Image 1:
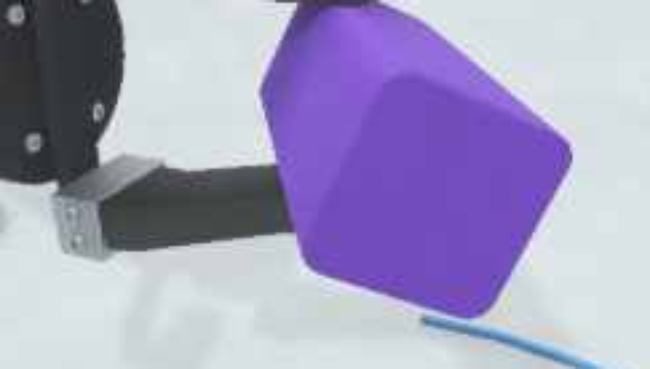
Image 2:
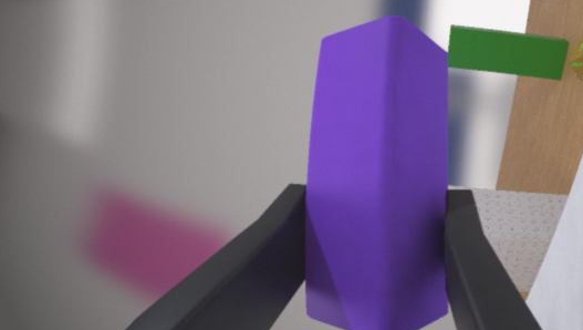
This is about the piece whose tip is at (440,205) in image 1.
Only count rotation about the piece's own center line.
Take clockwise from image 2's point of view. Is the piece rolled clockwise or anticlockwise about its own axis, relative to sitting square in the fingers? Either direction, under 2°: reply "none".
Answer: Anticlockwise

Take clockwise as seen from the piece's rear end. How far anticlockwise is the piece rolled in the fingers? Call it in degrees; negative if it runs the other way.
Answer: 26

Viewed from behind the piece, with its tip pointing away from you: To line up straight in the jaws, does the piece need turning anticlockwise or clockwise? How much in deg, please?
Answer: 26° clockwise

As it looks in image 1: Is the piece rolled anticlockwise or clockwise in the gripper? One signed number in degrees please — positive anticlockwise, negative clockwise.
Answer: -26
